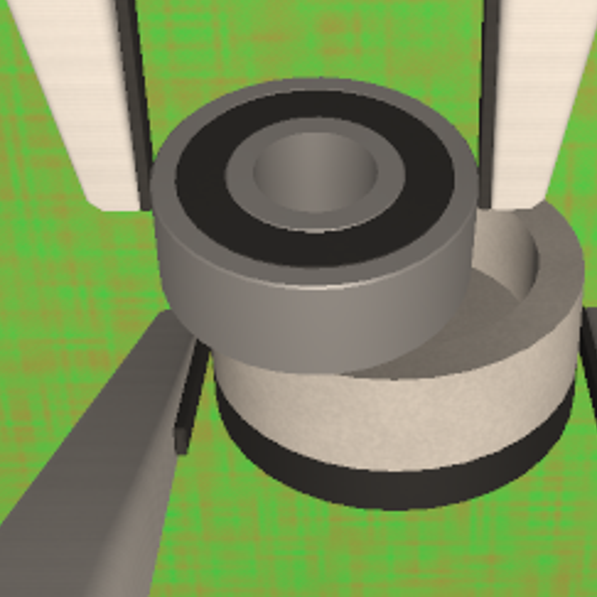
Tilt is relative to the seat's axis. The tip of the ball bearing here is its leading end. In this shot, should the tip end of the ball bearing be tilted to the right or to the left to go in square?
It should be tilted to the right.
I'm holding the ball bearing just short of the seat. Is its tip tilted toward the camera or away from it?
Away from the camera.
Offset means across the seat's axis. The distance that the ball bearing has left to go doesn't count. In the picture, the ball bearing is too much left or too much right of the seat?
Too much left
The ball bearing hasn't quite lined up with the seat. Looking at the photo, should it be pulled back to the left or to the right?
It should be pulled back to the right.
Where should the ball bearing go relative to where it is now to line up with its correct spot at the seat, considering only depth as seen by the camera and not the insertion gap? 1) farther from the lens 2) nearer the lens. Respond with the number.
1
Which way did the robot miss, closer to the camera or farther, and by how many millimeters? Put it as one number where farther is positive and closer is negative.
-12.9 mm
